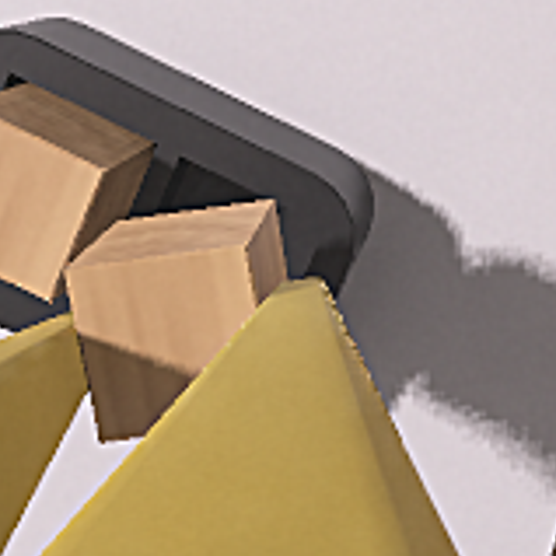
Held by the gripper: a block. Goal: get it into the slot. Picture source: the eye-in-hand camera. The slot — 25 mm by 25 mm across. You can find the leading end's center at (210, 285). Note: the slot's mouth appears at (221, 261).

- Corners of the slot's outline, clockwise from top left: (180, 155), (326, 227), (261, 363), (119, 294)
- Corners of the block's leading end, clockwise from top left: (121, 223), (272, 202), (296, 347), (149, 367)
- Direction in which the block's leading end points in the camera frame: [-0.02, -0.21, 0.98]
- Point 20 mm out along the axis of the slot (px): (187, 296)
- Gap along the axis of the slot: 24 mm
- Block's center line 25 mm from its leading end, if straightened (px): (158, 341)
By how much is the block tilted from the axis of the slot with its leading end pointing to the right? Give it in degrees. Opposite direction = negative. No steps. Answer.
-6
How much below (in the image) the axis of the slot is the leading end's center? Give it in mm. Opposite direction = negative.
-3
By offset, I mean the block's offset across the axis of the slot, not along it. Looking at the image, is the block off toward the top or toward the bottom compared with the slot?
It's off toward the top of the image.
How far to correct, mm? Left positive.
4 mm
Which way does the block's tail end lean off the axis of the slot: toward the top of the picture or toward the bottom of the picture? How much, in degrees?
Up, 2°
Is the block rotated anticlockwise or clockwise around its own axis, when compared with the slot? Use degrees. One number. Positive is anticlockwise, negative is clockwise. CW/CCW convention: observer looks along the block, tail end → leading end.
+34
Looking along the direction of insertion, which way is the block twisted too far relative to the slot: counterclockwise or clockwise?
counterclockwise
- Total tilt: 6°
